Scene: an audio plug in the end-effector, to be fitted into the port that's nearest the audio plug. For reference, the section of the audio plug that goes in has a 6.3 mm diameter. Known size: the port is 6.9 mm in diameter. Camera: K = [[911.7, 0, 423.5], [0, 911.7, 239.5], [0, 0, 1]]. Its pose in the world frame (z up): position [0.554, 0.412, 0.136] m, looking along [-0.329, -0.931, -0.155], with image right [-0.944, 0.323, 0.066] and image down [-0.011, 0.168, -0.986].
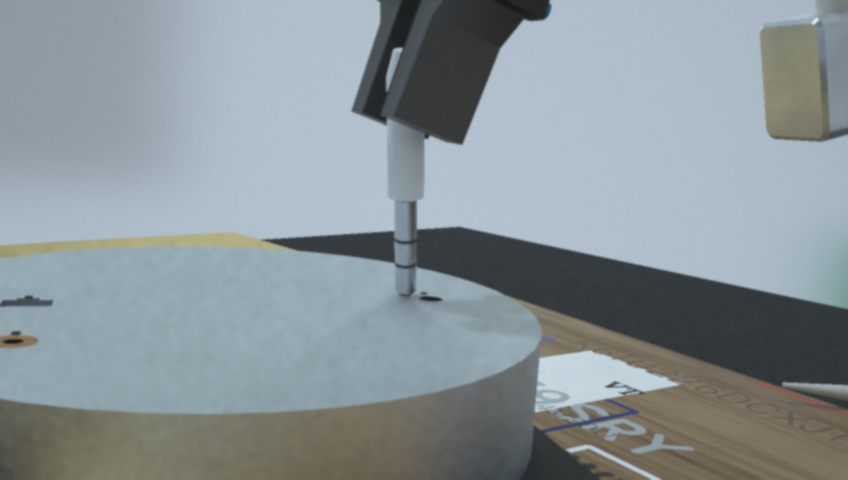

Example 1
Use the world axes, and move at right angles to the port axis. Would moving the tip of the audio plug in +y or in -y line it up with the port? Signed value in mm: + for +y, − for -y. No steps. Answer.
+5.6
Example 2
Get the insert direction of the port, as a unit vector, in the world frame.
[0.00, 0.00, -1.00]
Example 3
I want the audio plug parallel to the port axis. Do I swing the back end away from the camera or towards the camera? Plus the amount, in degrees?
away, 13°
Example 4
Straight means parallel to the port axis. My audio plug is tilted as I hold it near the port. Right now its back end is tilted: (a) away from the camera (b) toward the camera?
b
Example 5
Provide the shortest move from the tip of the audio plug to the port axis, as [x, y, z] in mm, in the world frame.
[-5.9, 5.6, 0.0]
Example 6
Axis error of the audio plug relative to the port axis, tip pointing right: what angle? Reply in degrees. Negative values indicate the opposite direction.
+3
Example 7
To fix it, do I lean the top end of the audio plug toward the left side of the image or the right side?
Right side
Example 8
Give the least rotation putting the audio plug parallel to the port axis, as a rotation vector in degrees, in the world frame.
[11, -7, 0]
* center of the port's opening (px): (431, 298)
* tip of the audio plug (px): (405, 292)
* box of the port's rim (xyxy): [419, 296, 442, 301]
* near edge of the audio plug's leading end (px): (405, 295)
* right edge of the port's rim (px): (442, 299)
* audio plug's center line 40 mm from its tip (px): (405, 161)
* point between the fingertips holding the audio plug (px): (404, 127)
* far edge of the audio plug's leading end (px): (406, 289)
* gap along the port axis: 0.7 mm
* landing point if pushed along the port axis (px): (405, 294)
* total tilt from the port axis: 14°
